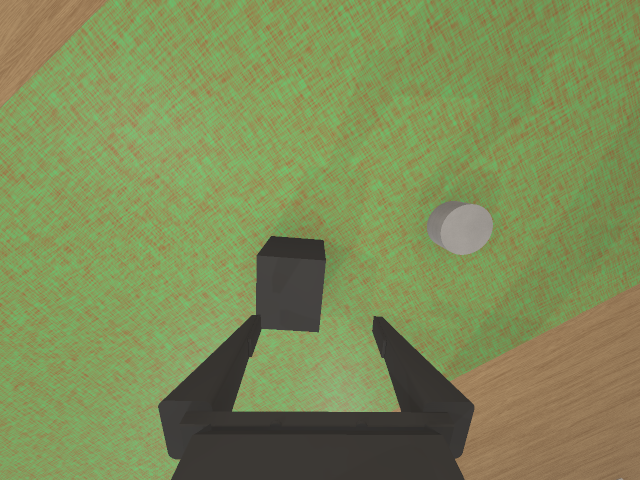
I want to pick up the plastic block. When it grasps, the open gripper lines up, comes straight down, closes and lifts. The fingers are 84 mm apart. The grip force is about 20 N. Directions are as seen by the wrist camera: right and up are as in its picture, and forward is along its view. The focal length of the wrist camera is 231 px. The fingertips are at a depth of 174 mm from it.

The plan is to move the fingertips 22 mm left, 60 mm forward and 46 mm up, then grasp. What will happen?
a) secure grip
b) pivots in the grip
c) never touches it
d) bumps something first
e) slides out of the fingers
a

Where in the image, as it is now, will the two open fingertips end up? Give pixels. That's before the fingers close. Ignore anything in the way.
(254, 255) and (337, 256)
